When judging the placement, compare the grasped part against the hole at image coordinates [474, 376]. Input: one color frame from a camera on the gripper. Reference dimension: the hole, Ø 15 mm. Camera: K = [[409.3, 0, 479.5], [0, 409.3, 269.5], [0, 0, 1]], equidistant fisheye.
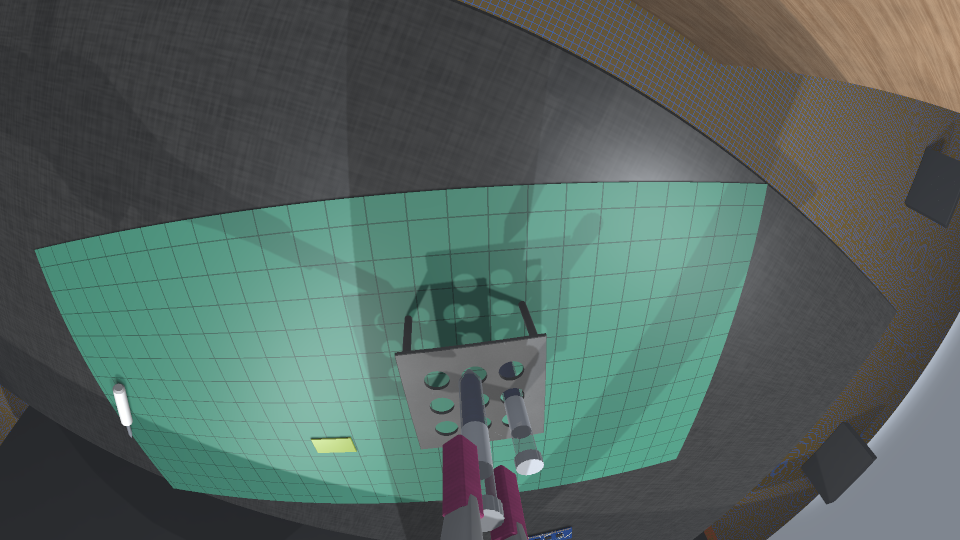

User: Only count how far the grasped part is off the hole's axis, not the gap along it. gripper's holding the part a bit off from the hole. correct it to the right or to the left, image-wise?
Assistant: to the right

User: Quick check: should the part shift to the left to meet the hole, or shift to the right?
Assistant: It should shift to the right.

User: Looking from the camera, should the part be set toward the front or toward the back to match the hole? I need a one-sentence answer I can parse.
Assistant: It should be set toward the back.

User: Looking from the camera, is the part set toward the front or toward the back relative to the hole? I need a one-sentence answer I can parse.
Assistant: It is set toward the front.

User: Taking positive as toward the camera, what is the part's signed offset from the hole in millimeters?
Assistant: +13 mm

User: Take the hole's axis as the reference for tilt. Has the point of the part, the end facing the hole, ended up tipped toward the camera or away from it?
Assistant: Away from it

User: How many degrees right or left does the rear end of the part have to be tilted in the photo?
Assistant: 2° right.

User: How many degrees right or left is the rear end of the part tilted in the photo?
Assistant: 2° left.
